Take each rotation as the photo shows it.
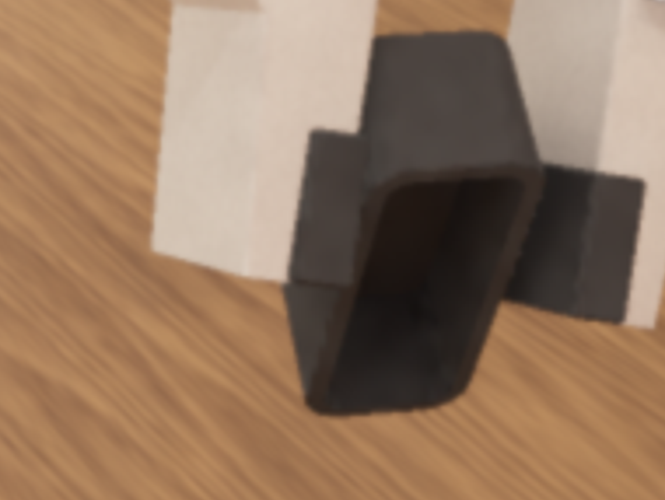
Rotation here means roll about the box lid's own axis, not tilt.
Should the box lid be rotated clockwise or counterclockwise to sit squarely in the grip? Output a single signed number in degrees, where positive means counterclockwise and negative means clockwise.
-18
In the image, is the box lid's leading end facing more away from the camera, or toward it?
Toward
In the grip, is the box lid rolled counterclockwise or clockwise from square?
Counterclockwise
